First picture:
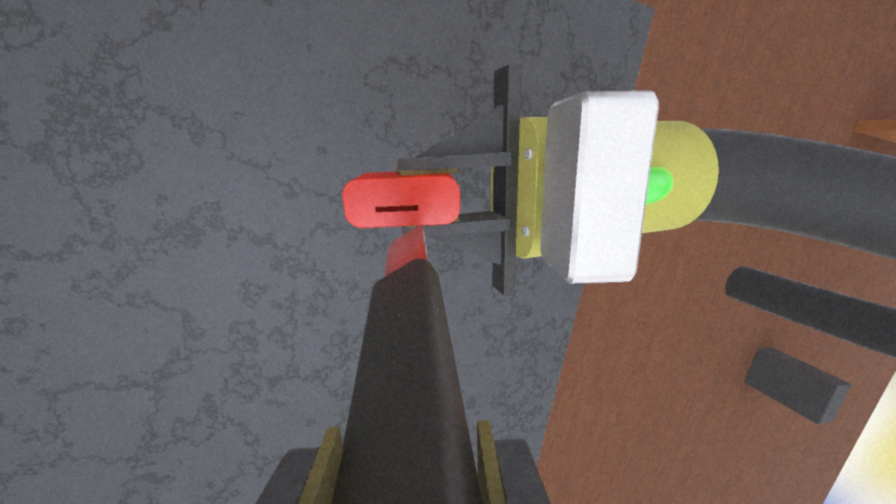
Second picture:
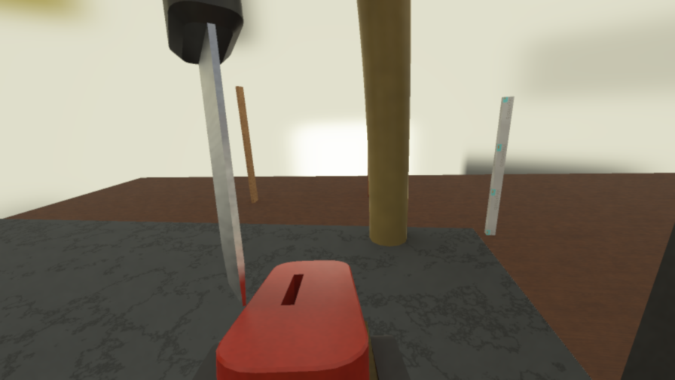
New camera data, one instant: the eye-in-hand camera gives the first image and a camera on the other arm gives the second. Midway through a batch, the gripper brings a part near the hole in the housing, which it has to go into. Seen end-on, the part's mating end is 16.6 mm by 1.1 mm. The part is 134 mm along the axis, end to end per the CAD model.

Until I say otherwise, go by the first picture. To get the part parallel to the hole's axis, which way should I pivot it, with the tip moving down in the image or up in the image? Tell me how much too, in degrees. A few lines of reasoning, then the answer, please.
Tip at [405, 234]
50 mm back along its center line: [405, 286]
If it were straight, that would be at [396, 276]
The difference has a component of 11.2 px down in the image
At about 3.17 px/mm, that's 11.2 / 3.17 = 3.5 mm
Its back end leans asin(3.5 / 50) = 4° that way, so its tip points up in the image
=> Down, 4°
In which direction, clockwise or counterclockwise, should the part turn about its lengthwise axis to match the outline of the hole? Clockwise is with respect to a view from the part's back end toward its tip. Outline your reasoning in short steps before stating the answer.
Across its tip, its midline runs from [392, 242] to [419, 225]
Matched to the hole, that would run from [389, 234] to [422, 233]
So it's rolled about 30° counterclockwise
=> Clockwise
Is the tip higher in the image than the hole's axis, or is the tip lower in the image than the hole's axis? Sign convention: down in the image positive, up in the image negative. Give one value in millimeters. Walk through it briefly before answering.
Tip at [405, 234], hole at [396, 208]
Gap along the axis ≈ 0.2 mm
Pushed straight in, it lands at [405, 233]
Its miss has a component of 25.2 px down in the image
Scale that way ≈ 2.35 px/mm
Offset = 25.2 / 2.35 = 10.7 mm
=> 10.7
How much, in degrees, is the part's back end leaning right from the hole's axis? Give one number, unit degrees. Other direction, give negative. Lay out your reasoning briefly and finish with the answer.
Tip at [405, 234]
50 mm back along its center line: [405, 286]
If it were straight, that would be at [396, 276]
The difference has a component of 8.6 px right
At about 3.41 px/mm, that's 8.6 / 3.41 = 2.5 mm
Its back end leans asin(2.5 / 50) = 3° that way, so its tip points left
=> 3
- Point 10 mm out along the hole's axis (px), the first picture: [394, 213]
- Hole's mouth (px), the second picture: [294, 287]
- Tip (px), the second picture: [236, 293]
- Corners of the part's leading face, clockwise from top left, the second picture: [228, 284], [231, 283], [246, 305], [242, 306]
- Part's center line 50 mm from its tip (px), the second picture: [203, 30]
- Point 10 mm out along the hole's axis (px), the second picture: [292, 239]
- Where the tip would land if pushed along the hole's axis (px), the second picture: [236, 294]
